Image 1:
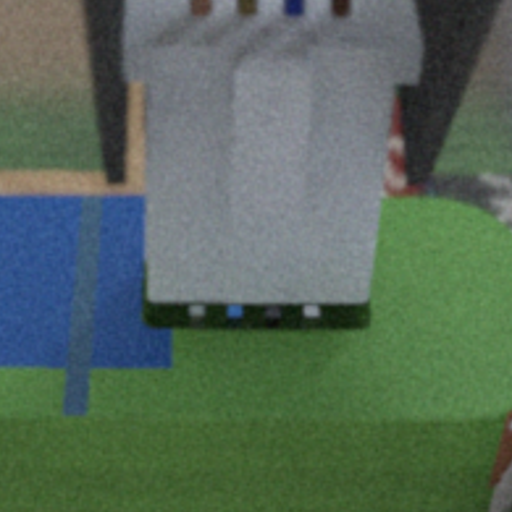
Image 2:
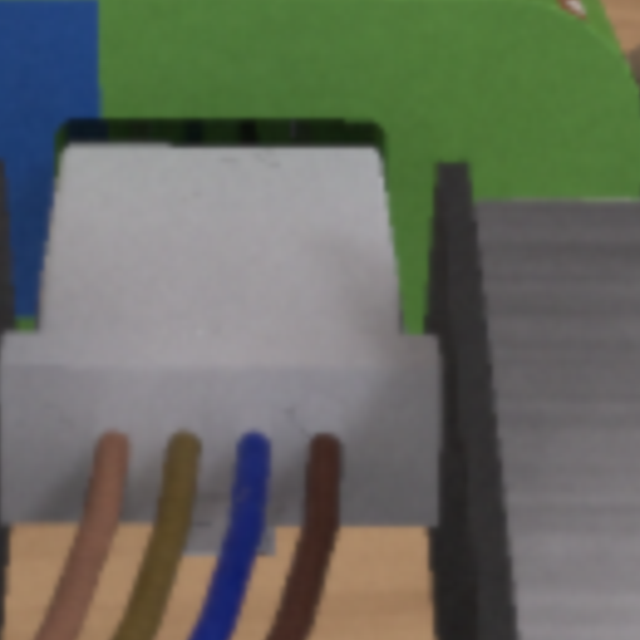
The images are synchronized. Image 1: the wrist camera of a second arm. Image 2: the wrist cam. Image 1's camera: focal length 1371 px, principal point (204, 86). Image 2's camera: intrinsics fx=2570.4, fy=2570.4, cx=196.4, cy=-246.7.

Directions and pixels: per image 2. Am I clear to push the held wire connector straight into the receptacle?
Yes. It's lined up and straight, so guide it straight in.
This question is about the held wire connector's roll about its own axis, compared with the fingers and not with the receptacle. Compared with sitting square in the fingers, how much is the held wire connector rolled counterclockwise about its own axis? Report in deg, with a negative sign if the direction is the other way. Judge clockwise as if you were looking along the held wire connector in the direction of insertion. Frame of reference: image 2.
0
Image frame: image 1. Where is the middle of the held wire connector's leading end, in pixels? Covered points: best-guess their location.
(256, 272)
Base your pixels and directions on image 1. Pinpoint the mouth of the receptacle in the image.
(255, 291)
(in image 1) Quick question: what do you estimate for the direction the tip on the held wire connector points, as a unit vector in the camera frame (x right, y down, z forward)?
[-0.01, 0.77, 0.64]
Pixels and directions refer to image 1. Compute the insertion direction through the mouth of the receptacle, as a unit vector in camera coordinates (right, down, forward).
[-0.01, 0.77, 0.64]
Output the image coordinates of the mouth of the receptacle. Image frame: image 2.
(220, 187)
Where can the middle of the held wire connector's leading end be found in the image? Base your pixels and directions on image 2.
(220, 203)
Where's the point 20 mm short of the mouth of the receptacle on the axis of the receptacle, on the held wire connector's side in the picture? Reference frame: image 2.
(219, 481)
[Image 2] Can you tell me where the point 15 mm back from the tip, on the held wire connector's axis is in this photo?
(219, 417)
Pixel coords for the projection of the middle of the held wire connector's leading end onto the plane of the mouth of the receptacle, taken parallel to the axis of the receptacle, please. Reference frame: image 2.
(220, 187)
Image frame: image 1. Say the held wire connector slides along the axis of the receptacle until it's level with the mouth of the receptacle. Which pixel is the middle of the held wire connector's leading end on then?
(255, 291)
